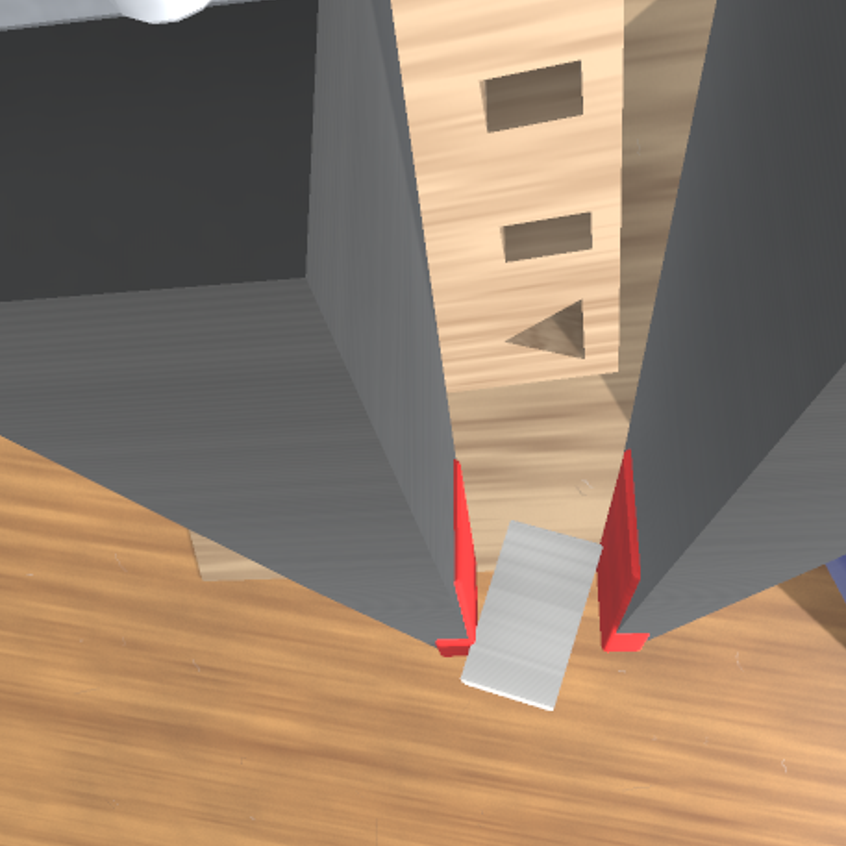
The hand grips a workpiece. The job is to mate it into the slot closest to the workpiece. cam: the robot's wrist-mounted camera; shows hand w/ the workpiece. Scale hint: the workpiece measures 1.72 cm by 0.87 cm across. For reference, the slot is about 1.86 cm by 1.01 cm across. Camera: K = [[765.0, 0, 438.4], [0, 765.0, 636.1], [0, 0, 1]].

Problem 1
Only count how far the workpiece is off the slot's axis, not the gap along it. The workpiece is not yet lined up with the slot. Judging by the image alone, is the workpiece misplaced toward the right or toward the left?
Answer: Toward the left
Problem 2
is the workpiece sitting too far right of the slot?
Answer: no
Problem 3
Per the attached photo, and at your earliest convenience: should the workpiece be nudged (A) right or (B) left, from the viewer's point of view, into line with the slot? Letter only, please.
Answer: A
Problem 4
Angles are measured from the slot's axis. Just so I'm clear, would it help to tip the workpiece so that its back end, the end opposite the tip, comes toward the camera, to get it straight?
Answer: Yes
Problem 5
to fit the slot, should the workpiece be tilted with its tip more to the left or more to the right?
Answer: left
